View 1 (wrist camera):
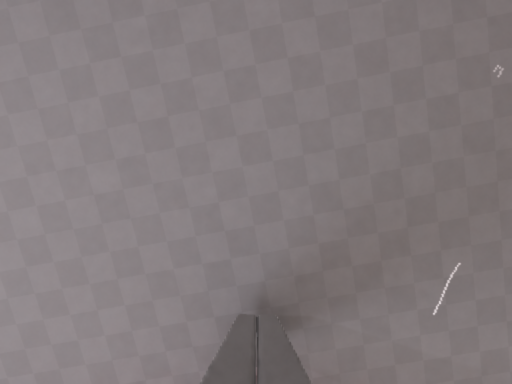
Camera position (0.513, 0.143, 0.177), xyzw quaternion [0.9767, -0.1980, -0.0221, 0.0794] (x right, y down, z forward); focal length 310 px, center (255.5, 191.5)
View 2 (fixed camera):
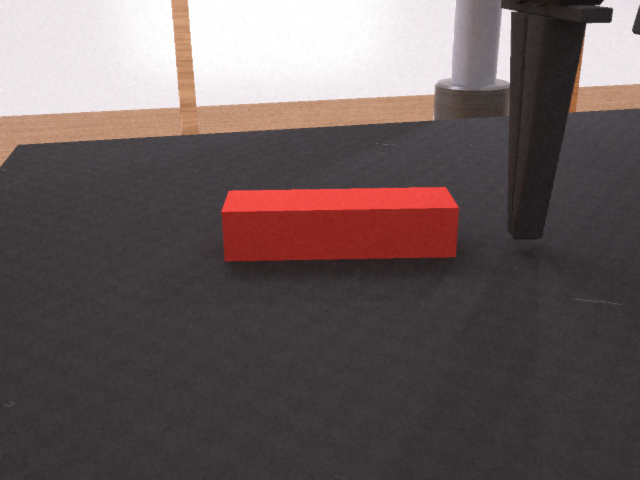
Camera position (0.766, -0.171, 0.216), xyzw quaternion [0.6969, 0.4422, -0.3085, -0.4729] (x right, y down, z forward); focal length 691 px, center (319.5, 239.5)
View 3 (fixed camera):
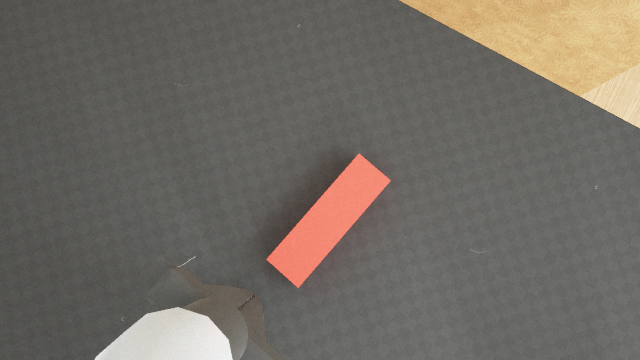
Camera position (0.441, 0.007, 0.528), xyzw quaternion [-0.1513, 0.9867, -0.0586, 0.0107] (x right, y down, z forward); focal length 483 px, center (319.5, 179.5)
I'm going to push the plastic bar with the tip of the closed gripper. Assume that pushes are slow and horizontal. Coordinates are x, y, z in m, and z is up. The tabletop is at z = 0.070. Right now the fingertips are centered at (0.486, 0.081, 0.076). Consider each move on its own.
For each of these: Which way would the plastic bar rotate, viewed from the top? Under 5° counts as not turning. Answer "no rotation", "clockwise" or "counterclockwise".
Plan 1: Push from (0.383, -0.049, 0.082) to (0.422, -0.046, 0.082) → counterclockwise
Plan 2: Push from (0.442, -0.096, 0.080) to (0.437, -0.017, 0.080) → clockwise
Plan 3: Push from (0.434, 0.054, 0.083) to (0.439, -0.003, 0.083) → clockwise
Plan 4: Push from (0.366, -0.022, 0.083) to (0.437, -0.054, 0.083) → counterclockwise
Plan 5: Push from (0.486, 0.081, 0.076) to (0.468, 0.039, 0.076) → no rotation
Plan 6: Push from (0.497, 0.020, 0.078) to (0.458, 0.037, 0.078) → counterclockwise
